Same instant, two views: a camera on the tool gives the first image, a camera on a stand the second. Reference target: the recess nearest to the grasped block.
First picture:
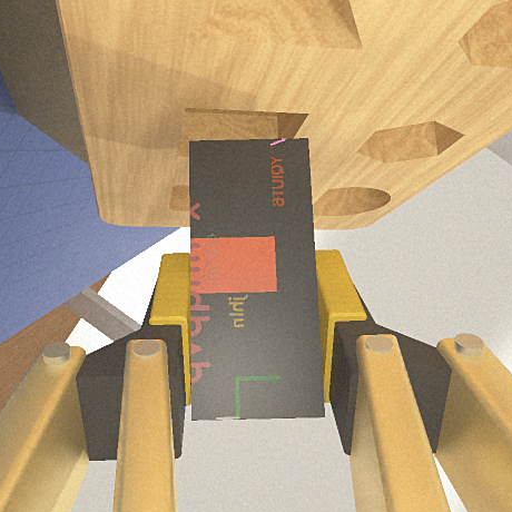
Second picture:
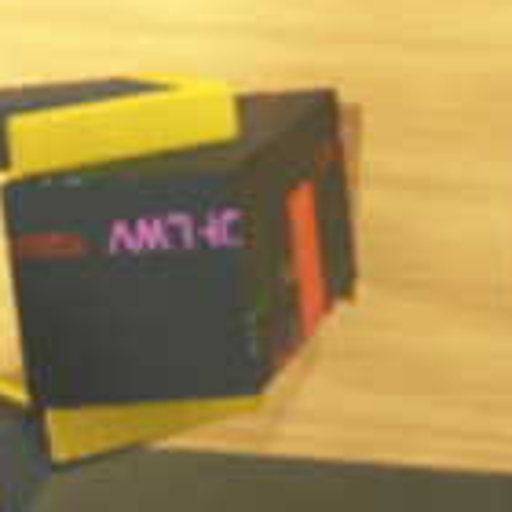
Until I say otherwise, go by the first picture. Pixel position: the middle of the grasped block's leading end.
(246, 161)
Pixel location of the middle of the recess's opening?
(237, 136)
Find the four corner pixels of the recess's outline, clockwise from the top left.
(185, 107), (309, 113), (279, 160), (176, 156)
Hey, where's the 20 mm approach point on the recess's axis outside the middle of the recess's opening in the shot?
(239, 214)
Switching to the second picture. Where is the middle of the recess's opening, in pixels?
(256, 196)
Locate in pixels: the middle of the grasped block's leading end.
(250, 189)
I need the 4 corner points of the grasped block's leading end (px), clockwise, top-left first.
(139, 100), (336, 86), (358, 278), (164, 291)
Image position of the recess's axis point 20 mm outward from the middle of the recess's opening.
(221, 226)
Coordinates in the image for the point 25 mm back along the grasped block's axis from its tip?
(204, 228)
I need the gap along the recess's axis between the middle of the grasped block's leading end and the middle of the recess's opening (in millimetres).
6.2 mm
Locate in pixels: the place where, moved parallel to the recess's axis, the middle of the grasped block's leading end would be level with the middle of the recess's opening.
(260, 181)
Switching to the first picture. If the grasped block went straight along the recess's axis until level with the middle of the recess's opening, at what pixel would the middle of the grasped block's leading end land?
(245, 137)
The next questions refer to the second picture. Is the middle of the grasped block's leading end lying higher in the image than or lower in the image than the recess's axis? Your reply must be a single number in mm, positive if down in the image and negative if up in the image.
-2.2
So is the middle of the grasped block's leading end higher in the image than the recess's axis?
Yes
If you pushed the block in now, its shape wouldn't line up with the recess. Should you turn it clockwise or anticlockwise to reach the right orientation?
Turn it clockwise.
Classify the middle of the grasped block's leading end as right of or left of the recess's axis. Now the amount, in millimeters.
Right, 0.6 mm
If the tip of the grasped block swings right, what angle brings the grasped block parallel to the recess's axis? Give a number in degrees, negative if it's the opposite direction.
0
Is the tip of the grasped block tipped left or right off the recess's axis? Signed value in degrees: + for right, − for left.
0
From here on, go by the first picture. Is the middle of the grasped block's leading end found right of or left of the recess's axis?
Right
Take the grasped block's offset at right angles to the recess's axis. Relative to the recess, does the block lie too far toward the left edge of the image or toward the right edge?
It lies too far toward the right edge.
